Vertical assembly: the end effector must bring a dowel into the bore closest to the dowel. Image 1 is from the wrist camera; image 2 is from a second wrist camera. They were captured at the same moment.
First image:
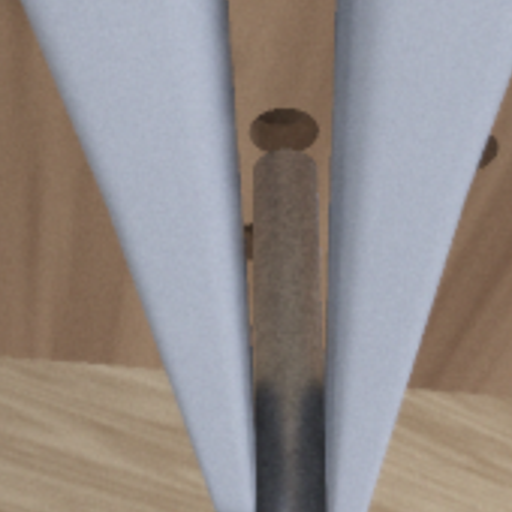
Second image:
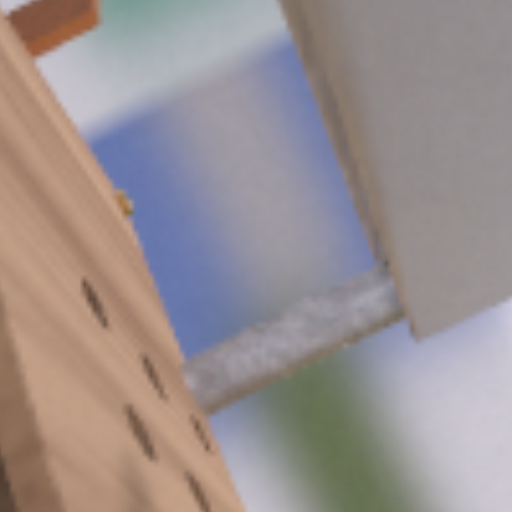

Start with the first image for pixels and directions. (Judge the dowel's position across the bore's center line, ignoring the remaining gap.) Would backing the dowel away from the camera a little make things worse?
No
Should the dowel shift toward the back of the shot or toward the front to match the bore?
Toward the back
